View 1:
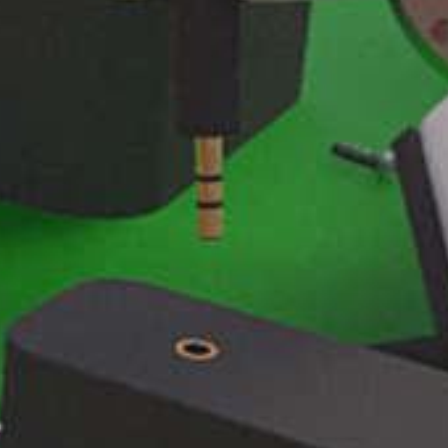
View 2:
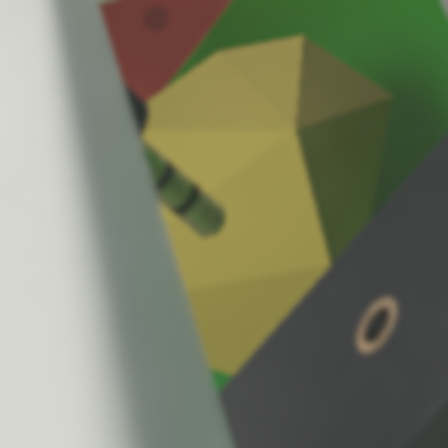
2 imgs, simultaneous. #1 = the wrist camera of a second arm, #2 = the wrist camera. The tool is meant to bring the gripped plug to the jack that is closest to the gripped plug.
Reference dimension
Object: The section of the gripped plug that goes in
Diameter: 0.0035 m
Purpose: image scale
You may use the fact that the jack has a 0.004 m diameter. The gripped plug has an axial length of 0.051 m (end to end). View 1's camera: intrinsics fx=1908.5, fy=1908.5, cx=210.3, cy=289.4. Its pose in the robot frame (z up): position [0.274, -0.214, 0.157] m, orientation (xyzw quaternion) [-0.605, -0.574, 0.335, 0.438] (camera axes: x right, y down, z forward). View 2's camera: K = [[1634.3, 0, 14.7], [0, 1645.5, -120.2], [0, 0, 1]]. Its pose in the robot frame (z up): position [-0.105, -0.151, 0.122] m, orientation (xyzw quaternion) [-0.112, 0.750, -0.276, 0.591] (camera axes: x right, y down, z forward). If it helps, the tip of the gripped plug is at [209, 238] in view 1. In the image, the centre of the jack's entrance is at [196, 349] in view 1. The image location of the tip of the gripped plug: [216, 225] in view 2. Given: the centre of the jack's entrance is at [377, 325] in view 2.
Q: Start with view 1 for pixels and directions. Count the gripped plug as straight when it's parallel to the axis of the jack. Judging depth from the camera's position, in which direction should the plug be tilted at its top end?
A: Toward the camera's position
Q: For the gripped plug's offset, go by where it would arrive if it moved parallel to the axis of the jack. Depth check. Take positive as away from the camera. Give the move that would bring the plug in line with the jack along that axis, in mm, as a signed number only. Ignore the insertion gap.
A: +3
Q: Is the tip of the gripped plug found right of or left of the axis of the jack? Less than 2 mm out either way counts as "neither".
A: neither
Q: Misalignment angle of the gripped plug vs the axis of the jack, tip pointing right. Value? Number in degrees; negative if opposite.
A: +6.7
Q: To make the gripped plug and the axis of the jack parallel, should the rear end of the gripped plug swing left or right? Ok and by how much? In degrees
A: Right, 6.7°
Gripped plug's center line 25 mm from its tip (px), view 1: [206, 47]
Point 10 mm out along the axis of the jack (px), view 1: [203, 282]
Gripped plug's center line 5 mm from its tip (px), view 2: [180, 194]
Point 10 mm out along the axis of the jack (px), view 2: [293, 271]
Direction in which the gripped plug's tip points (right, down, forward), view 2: [0.71, 0.64, 0.30]
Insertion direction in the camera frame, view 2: [0.82, 0.55, 0.15]
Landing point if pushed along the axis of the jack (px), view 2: [362, 319]
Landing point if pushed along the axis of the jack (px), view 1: [197, 359]
